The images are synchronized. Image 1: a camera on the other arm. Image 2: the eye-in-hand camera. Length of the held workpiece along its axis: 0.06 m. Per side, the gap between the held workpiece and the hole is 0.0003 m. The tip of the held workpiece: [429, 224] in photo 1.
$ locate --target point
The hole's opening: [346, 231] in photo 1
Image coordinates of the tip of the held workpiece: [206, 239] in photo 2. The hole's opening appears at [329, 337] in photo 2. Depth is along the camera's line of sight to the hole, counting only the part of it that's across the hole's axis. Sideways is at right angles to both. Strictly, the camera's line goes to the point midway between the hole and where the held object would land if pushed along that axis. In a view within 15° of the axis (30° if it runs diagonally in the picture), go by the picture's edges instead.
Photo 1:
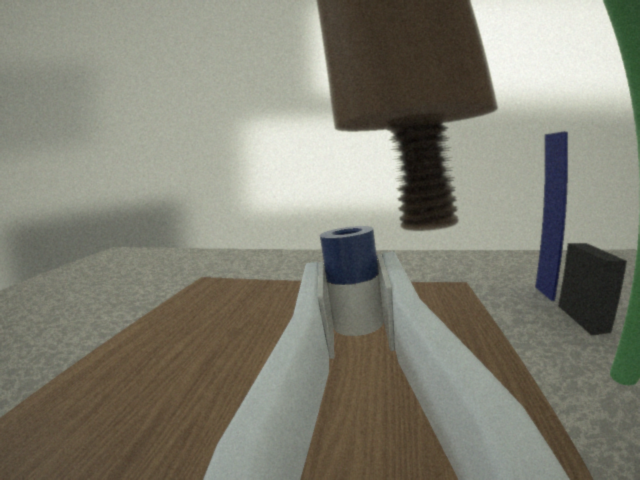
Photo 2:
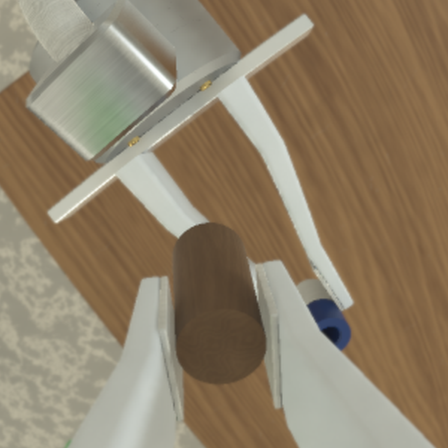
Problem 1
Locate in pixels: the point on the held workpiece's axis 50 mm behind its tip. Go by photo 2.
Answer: [218, 323]
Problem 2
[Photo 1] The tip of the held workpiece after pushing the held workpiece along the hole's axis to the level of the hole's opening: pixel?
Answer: [434, 301]
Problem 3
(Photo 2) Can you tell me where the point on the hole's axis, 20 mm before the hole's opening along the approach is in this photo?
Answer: [343, 368]
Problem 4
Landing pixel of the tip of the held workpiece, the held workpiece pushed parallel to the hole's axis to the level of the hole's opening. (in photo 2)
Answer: [204, 226]
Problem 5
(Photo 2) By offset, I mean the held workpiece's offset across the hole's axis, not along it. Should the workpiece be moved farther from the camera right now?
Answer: Yes
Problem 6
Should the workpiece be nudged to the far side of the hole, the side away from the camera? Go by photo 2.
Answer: Yes
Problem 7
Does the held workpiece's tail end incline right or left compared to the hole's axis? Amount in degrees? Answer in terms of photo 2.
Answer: 0°
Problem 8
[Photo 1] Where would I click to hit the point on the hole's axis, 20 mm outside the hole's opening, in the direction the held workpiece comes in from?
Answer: [337, 169]
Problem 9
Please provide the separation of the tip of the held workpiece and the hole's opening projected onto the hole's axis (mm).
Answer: 11 mm
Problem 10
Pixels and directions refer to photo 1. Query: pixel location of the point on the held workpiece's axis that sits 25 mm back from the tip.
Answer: [401, 37]
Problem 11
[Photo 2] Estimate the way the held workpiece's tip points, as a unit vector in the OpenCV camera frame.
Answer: [0.02, -0.37, 0.93]
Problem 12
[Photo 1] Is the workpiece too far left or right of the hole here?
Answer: right
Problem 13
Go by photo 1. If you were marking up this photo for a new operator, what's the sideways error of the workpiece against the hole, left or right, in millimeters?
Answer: Right, 15 mm
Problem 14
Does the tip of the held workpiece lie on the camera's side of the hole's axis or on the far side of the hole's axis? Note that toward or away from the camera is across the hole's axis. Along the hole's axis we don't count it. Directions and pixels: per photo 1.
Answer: camera's side
